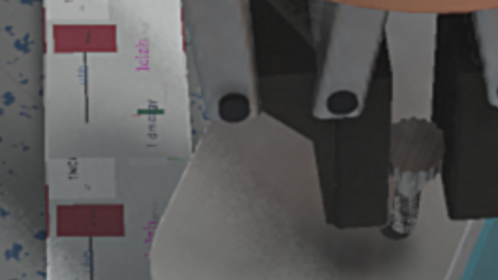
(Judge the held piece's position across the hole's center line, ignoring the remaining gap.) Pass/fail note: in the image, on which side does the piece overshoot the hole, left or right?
Right
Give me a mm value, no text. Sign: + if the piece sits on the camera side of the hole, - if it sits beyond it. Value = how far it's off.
0.7
